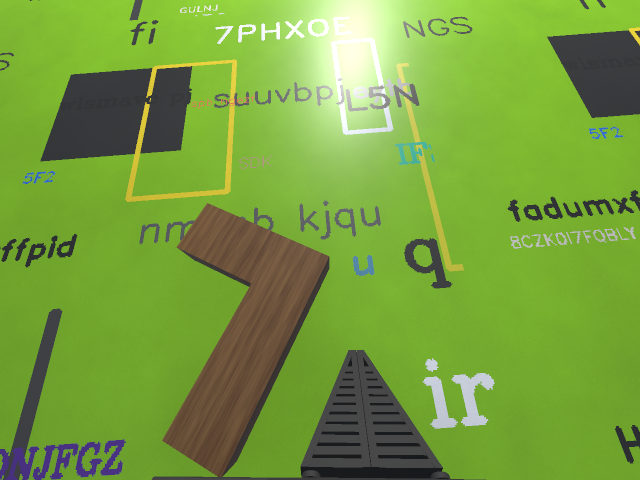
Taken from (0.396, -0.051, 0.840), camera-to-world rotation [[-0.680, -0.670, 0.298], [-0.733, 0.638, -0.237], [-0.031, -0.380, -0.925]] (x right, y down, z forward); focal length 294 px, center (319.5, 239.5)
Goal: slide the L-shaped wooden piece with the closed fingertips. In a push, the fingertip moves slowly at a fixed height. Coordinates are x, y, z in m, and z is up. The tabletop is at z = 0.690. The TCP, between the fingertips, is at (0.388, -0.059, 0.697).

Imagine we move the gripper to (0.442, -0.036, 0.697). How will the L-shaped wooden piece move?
It slides along with almost no turn.

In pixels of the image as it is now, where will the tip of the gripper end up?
(243, 307)

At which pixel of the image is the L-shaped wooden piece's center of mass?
(251, 309)

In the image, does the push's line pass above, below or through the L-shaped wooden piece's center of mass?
Through it

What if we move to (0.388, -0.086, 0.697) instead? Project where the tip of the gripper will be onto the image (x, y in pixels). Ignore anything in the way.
(395, 318)
